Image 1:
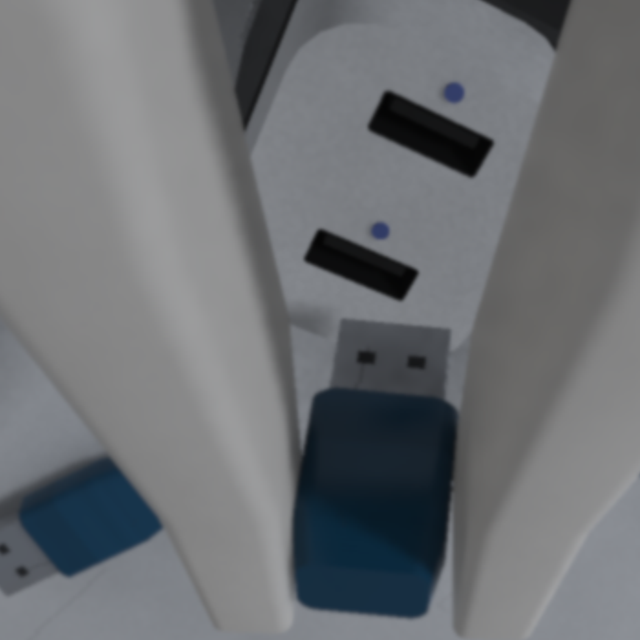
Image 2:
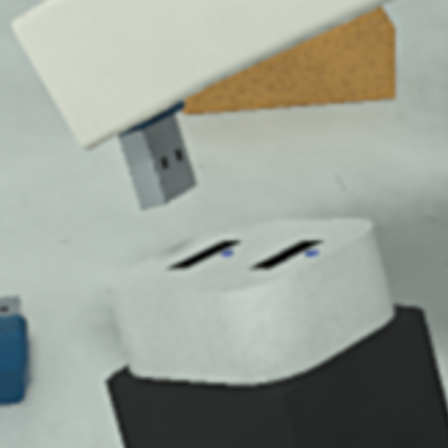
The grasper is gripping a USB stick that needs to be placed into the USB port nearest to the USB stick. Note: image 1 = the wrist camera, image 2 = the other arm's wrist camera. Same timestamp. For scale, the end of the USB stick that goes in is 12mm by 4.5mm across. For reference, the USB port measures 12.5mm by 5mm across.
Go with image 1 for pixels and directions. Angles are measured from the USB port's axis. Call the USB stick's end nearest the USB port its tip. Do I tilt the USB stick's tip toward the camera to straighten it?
No.
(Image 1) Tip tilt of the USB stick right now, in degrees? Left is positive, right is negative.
-3°
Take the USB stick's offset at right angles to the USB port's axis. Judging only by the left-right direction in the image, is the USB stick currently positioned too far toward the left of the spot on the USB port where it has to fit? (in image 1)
No
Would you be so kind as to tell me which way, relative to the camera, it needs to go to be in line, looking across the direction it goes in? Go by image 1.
Toward the camera
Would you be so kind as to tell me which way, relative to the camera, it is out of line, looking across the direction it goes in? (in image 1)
Away from the camera
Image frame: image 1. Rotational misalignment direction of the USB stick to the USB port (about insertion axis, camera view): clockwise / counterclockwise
counterclockwise
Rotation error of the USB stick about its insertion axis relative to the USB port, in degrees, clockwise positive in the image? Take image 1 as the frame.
-23
